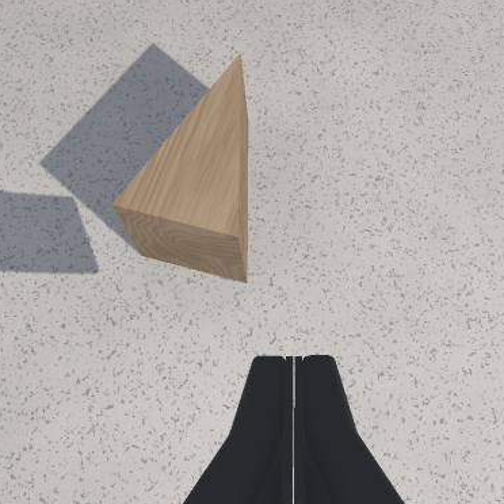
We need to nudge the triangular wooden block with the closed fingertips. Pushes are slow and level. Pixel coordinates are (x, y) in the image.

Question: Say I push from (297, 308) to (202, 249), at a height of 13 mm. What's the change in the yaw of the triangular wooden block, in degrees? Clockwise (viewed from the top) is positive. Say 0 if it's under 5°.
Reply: 37
